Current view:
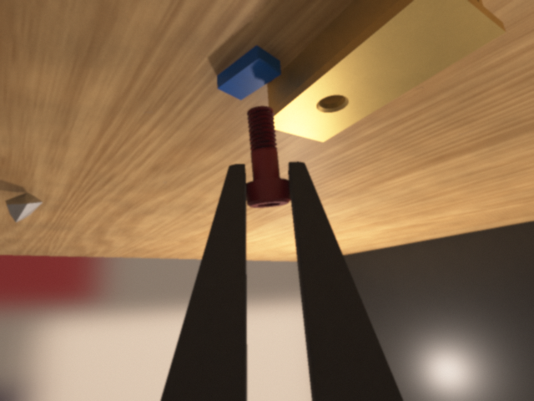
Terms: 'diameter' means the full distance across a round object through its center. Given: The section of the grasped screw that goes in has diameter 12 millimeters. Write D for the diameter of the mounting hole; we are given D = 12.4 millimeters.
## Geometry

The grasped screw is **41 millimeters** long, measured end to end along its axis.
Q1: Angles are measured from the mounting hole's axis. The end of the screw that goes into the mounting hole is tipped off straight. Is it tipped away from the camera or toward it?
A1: toward
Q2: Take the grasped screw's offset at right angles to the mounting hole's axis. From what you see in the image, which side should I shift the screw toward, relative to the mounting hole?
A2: The right
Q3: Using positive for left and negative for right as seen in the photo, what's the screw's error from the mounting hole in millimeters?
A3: +32.6 mm
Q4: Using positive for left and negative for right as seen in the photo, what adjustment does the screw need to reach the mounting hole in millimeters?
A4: -32.6 mm
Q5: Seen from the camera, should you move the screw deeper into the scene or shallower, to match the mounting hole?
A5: Deeper
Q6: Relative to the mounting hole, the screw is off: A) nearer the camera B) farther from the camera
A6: A
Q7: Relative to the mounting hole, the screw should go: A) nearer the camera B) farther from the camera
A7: B
